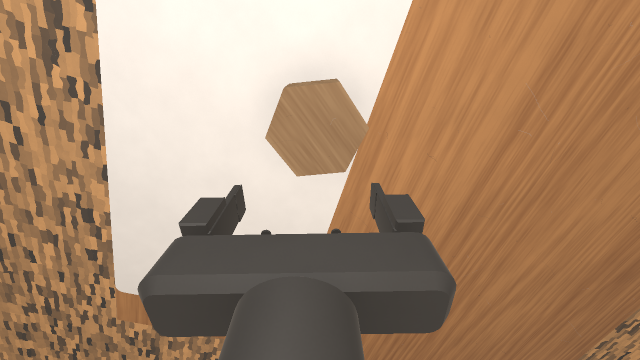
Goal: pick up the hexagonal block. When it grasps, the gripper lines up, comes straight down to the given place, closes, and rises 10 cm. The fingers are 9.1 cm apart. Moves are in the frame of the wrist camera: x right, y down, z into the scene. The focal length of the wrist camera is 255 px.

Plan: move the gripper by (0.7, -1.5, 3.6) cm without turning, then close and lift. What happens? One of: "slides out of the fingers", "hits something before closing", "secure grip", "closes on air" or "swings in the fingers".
closes on air

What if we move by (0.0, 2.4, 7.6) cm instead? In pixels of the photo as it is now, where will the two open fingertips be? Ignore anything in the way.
(266, 215) and (355, 213)

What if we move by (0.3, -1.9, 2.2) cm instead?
(256, 172) and (369, 170)

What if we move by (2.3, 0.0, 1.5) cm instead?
(279, 195) and (396, 194)

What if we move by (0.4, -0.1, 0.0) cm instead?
(249, 196) and (375, 193)

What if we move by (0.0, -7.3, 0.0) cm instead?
(244, 95) and (370, 93)

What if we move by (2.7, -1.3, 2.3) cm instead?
(286, 179) and (398, 177)

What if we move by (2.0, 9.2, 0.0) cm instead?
(271, 324) and (397, 322)

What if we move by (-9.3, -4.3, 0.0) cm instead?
(114, 137) and (240, 135)
